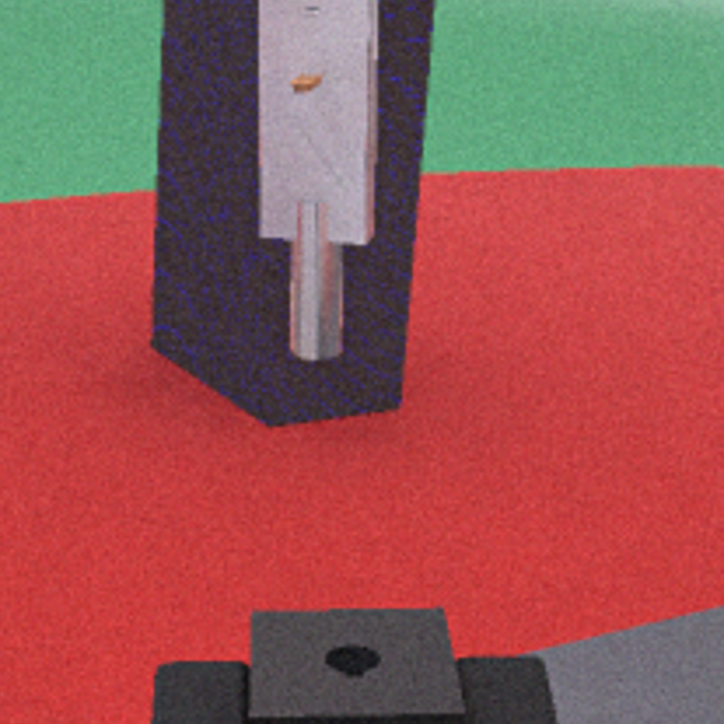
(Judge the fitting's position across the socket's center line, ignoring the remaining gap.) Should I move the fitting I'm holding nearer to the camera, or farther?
I should move it nearer.
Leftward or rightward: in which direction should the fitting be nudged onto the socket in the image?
Rightward
